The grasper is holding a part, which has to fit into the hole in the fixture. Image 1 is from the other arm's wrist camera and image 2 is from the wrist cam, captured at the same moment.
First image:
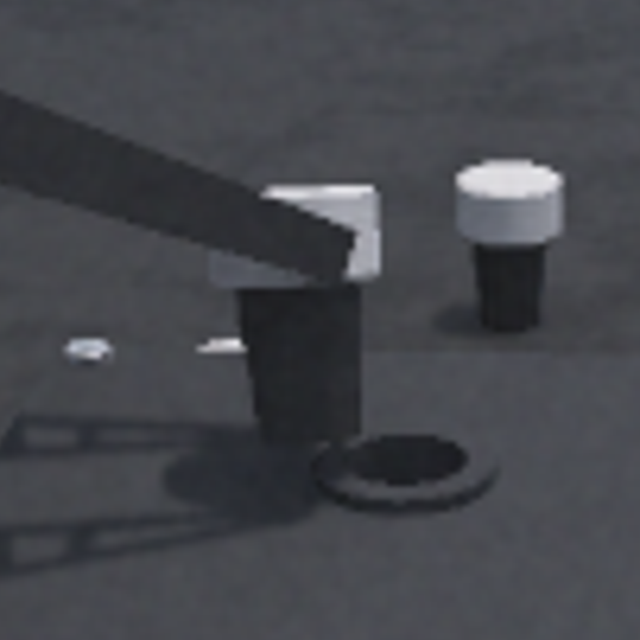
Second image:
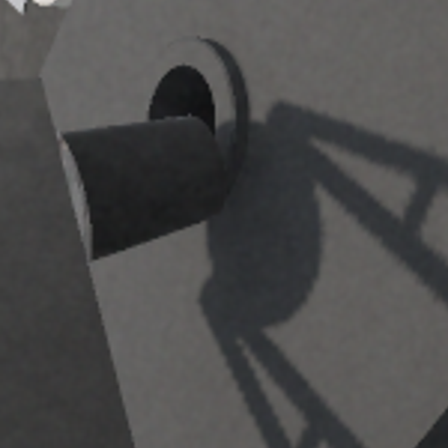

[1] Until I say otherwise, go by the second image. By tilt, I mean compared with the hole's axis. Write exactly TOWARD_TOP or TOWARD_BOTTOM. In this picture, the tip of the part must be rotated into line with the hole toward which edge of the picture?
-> TOWARD_BOTTOM
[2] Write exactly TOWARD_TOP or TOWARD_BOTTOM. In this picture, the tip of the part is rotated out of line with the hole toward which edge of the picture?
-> TOWARD_TOP
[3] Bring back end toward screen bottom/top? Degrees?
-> Toward screen top, 15°
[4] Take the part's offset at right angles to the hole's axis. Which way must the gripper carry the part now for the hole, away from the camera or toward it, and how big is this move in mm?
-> Away from the camera, 11.9 mm.
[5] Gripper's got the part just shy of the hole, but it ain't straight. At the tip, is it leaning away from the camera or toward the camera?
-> Toward
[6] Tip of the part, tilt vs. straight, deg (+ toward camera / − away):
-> 7°
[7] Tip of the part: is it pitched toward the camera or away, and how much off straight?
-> Toward, 7°
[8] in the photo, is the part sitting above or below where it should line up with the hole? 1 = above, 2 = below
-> 2
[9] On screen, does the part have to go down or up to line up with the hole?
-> Up
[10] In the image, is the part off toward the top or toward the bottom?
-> Bottom
